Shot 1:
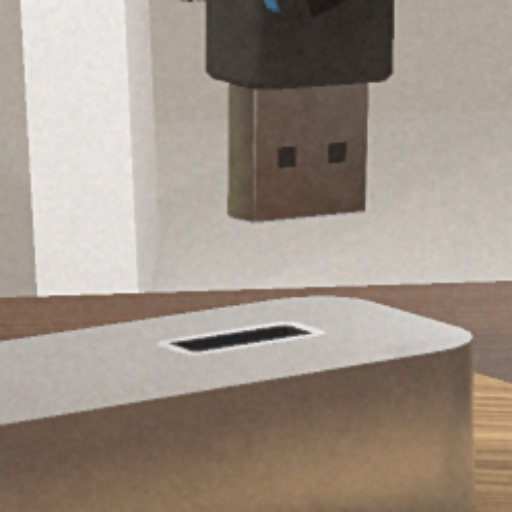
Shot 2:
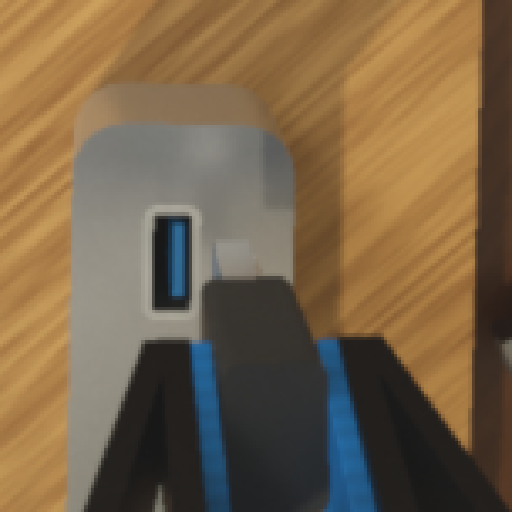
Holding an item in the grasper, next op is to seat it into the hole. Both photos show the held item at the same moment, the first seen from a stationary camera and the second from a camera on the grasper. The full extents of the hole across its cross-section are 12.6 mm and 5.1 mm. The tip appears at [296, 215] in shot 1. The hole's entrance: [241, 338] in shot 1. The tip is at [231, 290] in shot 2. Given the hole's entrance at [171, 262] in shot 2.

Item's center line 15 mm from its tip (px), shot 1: [299, 44]
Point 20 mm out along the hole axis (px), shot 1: [233, 118]
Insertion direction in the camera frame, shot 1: [0.03, 0.96, 0.29]
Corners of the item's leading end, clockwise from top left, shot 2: [212, 240], [249, 239], [251, 340], [213, 341]
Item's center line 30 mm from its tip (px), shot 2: [275, 438]
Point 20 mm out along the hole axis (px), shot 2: [182, 348]
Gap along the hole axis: 11.9 mm
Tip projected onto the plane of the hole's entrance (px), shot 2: [221, 244]
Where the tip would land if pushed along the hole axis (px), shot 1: [301, 346]

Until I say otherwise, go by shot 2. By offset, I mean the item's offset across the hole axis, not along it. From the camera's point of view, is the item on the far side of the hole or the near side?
The near side

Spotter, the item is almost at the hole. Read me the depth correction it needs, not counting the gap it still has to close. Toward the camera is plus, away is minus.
-1.3 mm

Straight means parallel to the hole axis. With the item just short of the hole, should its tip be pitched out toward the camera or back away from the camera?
Out toward the camera

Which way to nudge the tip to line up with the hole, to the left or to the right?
Left

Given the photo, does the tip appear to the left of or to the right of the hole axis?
Right

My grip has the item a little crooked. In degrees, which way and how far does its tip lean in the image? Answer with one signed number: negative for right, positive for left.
2°

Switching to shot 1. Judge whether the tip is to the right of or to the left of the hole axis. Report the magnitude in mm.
Right, 5.4 mm

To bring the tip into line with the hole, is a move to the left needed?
Yes
